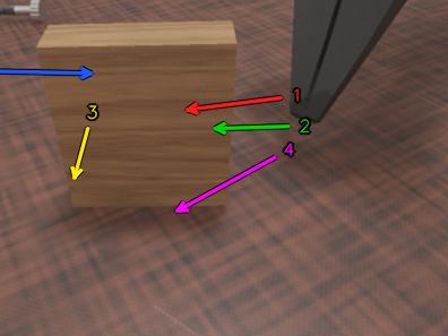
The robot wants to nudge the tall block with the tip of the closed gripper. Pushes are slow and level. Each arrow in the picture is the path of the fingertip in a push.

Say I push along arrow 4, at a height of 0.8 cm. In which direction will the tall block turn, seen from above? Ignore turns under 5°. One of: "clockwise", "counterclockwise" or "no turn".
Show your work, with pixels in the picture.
The push goes from (275, 157) to (177, 210).
In the picture, it goes mostly left.
The center of mass is at (145, 122). Projected to the push's height, it's at (149, 178).
The push's line passes below the center of mass.
Pushing left, below the center of mass, turns it clockwise.
Answer: clockwise
